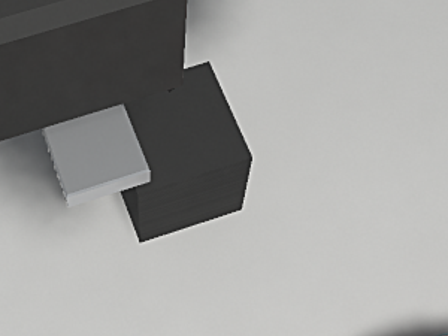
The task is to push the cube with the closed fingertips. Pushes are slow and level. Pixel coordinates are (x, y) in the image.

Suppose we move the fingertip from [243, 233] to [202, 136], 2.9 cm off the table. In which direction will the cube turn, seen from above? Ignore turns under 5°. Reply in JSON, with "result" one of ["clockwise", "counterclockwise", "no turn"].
{"result": "counterclockwise"}
